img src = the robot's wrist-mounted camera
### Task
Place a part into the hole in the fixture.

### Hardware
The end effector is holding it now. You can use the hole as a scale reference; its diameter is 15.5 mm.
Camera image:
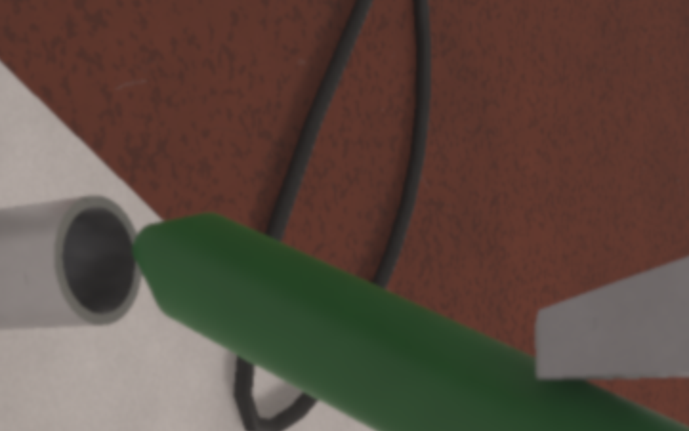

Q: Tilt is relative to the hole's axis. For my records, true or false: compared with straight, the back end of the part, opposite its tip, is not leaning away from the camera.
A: True
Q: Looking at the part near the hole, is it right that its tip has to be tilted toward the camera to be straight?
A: Yes
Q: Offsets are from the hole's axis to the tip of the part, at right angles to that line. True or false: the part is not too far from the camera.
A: True
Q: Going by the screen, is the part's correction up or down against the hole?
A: The correction is down on the screen.
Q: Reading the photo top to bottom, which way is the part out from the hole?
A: Toward the top
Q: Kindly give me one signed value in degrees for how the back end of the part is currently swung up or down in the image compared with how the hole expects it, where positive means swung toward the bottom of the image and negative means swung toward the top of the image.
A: +24°
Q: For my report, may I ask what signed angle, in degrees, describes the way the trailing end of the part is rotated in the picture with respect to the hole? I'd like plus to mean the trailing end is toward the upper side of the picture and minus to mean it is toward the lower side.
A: -24°
